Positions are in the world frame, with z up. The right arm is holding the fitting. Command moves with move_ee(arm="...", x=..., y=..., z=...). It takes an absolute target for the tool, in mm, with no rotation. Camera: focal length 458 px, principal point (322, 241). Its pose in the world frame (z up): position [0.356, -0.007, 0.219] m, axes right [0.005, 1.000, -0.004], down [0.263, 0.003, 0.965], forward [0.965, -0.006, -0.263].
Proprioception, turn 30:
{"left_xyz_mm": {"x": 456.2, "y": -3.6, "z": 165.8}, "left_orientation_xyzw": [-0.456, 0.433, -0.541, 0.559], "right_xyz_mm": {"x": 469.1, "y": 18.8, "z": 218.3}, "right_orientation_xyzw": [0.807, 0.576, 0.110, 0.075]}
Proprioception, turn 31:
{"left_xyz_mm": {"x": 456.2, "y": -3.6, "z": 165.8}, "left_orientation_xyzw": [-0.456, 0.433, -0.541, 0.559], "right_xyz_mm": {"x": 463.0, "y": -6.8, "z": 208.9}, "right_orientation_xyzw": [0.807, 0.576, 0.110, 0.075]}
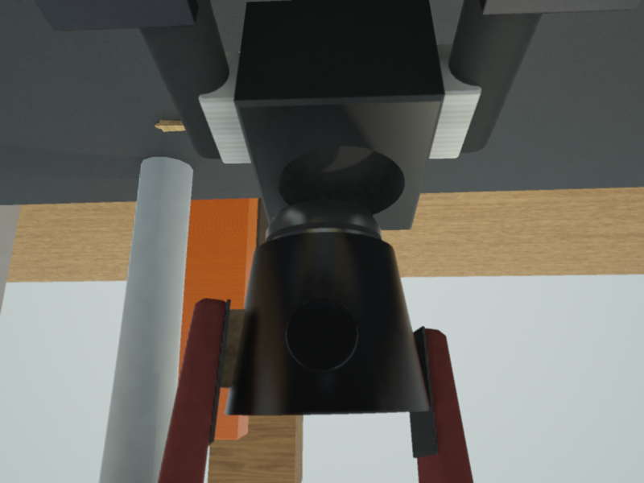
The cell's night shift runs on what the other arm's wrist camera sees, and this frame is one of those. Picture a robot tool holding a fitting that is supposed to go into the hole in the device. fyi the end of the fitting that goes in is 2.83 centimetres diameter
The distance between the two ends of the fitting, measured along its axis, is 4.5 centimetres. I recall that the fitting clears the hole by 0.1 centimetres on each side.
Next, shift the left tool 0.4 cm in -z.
move_ee(arm="left", x=456.2, y=-3.6, z=161.8)
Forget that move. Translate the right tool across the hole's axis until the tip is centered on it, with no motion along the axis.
move_ee(arm="right", x=455.8, y=-2.5, z=207.2)
